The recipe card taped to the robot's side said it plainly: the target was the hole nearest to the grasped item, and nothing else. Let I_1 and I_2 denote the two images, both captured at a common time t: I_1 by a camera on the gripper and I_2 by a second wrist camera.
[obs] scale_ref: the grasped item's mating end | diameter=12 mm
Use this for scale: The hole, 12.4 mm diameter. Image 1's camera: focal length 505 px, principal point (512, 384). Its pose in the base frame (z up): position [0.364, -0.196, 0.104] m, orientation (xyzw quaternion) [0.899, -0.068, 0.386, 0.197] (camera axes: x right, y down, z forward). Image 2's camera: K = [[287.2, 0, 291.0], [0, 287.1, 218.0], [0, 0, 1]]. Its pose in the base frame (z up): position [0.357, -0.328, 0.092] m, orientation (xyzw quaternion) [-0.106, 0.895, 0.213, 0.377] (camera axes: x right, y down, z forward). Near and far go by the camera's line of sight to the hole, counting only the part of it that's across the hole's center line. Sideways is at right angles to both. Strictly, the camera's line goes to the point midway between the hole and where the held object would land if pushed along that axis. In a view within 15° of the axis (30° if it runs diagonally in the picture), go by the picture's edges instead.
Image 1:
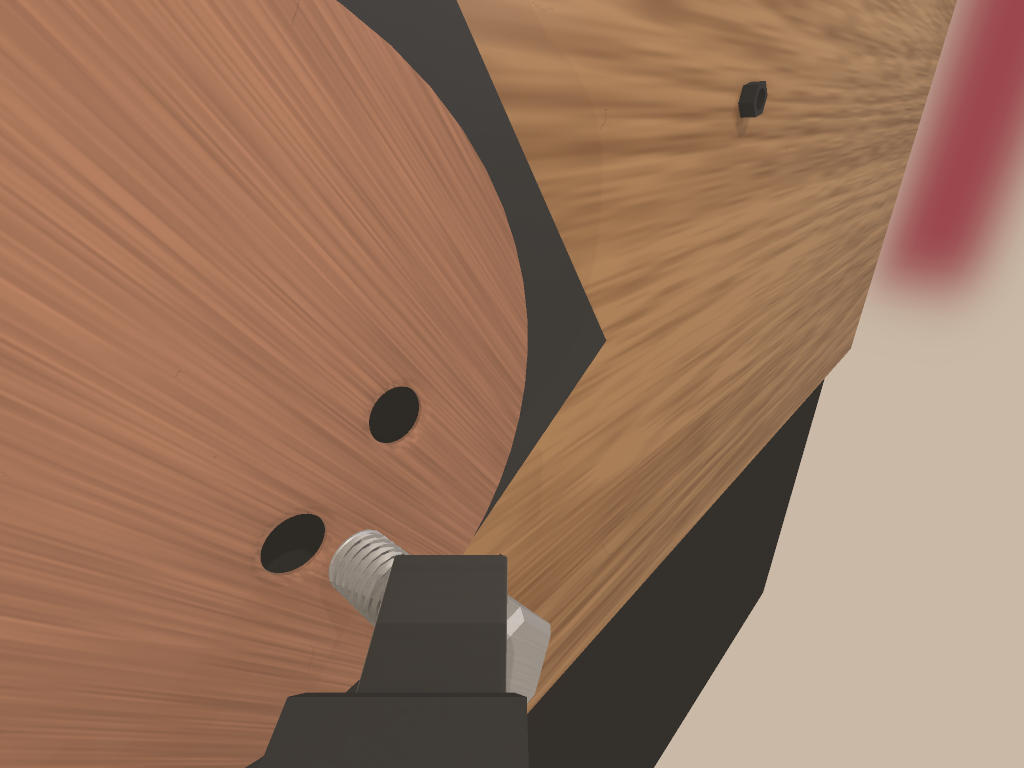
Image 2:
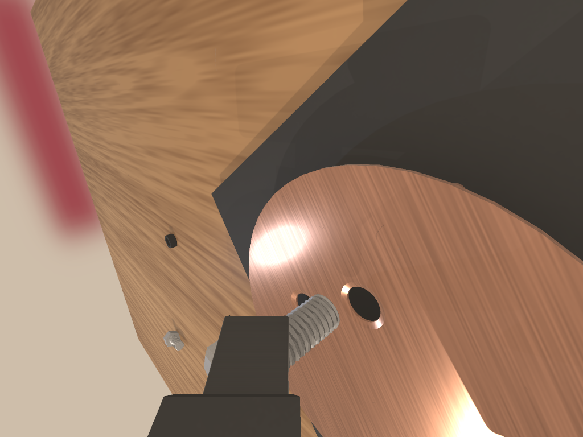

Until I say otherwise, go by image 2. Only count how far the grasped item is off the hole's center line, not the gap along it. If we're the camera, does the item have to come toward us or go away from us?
toward us
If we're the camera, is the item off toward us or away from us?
away from us
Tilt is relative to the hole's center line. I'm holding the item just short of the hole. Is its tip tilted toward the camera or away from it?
Toward the camera.
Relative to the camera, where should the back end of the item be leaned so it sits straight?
Toward the camera
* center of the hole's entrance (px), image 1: (297, 546)
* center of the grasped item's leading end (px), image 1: (357, 559)
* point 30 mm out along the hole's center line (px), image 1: (390, 649)
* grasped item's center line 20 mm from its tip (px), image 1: (428, 619)
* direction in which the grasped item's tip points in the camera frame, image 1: [-0.74, -0.24, 0.63]
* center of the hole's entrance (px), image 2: (361, 305)
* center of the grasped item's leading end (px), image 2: (325, 310)
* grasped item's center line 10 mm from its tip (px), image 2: (302, 328)
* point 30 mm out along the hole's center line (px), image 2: (294, 363)
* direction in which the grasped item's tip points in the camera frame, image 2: [0.74, -0.34, 0.58]
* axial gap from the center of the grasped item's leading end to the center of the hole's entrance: 10.3 mm
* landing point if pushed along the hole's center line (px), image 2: (345, 295)
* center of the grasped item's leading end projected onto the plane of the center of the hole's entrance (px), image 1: (329, 531)
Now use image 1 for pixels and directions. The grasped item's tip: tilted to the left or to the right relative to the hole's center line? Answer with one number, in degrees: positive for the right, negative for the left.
-3
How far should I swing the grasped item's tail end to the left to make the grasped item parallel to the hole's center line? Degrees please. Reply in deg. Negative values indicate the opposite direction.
3
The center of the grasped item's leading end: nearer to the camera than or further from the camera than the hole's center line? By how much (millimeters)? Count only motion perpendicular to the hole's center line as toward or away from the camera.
2.7 mm further
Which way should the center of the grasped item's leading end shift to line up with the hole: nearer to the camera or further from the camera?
nearer
